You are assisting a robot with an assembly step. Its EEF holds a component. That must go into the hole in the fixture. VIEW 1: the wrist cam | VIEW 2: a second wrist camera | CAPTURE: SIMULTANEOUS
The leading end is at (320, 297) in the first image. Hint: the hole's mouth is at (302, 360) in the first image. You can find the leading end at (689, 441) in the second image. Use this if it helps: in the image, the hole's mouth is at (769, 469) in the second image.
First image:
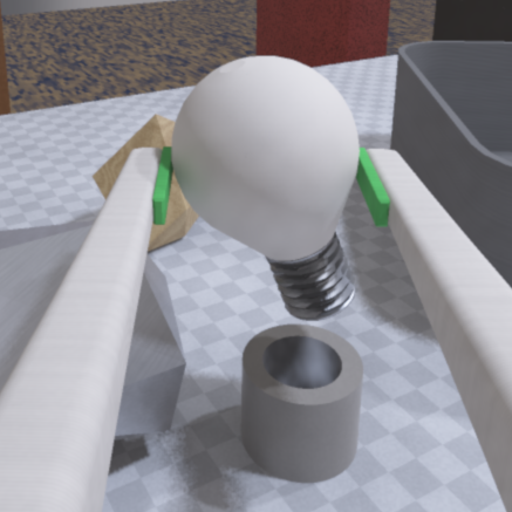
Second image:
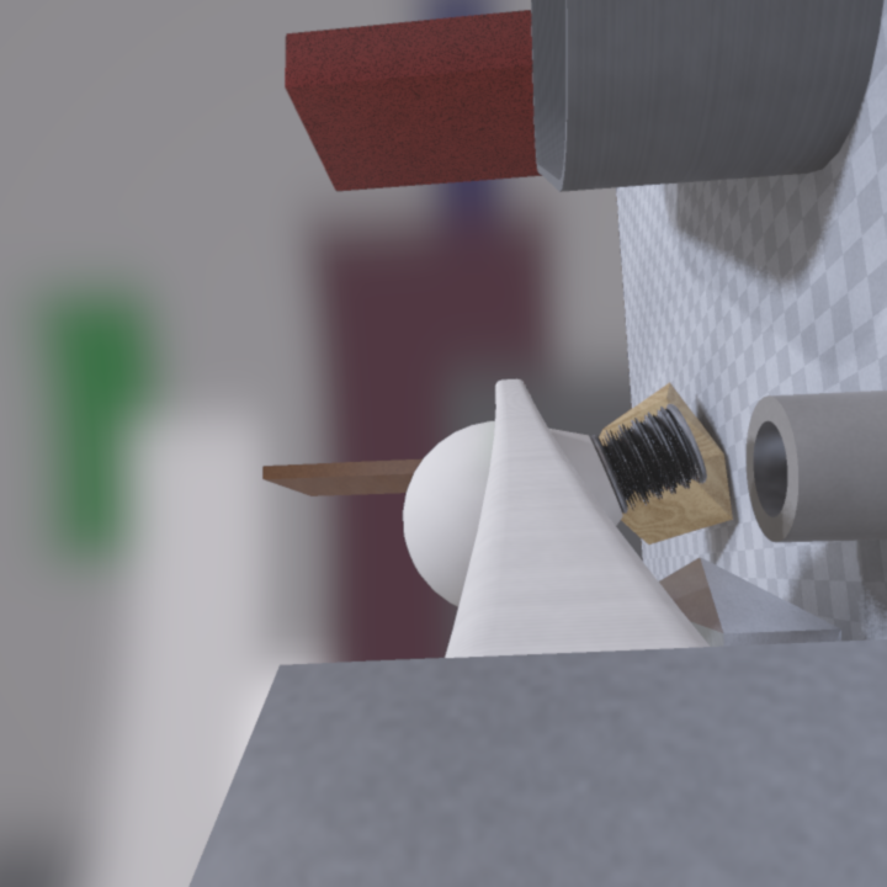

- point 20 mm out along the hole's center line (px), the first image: (305, 283)
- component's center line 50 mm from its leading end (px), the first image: (246, 104)
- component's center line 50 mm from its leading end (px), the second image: (451, 537)
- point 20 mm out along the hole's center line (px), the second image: (659, 473)
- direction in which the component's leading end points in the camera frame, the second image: [0.91, -0.39, -0.16]
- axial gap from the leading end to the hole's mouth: 13.5 mm
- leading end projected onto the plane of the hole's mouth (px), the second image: (762, 438)
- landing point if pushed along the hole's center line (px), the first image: (318, 347)
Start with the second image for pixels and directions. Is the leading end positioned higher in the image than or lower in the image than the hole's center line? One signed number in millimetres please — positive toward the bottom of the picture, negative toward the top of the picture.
-5.7
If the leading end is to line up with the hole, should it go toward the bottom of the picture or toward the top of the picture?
down
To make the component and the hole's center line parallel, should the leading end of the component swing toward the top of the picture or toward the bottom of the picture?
down
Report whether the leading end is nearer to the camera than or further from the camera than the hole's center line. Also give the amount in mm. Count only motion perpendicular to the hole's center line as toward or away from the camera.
further, 3.0 mm
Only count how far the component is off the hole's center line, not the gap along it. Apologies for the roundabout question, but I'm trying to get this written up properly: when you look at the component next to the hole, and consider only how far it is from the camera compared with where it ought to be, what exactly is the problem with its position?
It's too far from the camera
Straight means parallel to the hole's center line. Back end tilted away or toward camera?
away
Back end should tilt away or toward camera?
toward
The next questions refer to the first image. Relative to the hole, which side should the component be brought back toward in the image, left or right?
Left
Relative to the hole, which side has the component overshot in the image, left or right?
Right
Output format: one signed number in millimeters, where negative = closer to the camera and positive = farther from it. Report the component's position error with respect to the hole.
5.4
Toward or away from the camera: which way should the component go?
Toward the camera
